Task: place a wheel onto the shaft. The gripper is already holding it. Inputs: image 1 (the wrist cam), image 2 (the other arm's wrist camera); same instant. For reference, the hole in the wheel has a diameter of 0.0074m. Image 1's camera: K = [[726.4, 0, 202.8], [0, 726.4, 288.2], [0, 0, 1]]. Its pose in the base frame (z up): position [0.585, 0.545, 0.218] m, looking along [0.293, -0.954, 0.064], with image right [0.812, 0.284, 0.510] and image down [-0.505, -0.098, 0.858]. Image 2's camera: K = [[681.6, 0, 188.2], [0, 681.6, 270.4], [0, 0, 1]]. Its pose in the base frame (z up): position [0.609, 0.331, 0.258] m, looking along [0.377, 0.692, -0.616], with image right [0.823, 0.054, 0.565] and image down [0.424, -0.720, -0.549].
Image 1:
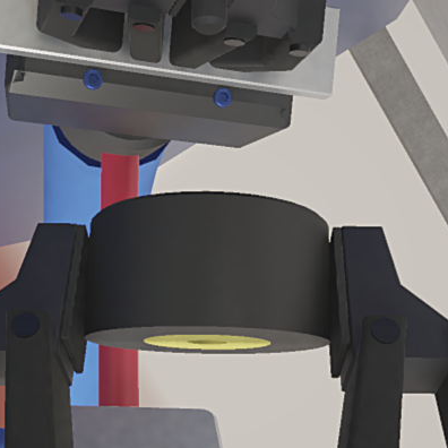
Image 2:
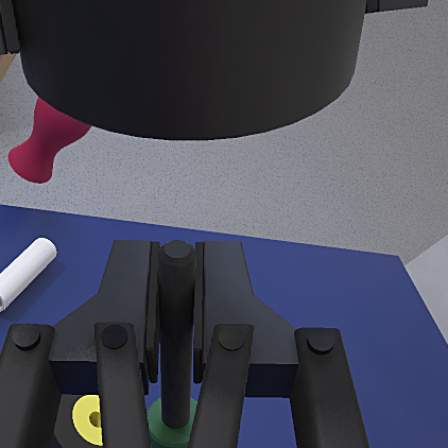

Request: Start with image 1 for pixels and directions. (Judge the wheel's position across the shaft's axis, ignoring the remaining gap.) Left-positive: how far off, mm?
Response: -0.9 mm

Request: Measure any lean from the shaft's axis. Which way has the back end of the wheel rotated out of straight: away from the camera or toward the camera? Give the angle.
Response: Toward the camera, 4°

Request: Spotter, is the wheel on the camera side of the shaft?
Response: No

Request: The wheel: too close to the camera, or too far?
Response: Too far
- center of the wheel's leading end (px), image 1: (209, 226)
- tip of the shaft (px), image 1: (208, 29)
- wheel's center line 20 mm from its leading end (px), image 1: (207, 332)
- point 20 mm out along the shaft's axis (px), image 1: (206, 130)
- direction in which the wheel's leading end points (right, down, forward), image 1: [0.02, -0.98, 0.18]
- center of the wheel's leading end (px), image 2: (188, 58)
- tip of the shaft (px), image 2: (177, 248)
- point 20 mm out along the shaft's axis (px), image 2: (178, 157)
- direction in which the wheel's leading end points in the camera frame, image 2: [0.00, 0.74, 0.67]
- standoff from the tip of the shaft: 37.9 mm
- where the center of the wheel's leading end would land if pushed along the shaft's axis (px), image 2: (184, 255)
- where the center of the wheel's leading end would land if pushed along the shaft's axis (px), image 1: (213, 34)

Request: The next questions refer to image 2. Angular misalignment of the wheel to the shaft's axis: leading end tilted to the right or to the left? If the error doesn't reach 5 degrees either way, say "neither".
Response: neither

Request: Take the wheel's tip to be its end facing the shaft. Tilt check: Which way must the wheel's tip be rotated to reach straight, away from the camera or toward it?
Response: The tip must be rotated 4° away from the camera.

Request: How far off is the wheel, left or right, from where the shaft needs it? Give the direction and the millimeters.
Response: 1.3 mm right
